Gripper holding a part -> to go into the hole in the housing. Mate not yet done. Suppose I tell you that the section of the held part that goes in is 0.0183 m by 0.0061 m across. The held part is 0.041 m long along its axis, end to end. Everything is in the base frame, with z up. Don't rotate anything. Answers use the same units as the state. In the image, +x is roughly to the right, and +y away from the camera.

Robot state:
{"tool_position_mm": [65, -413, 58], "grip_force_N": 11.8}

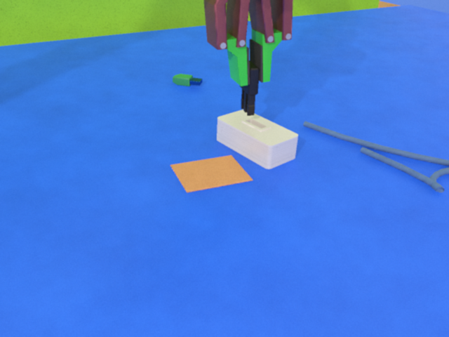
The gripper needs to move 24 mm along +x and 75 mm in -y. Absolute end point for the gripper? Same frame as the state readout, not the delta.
[89, -488, 58]
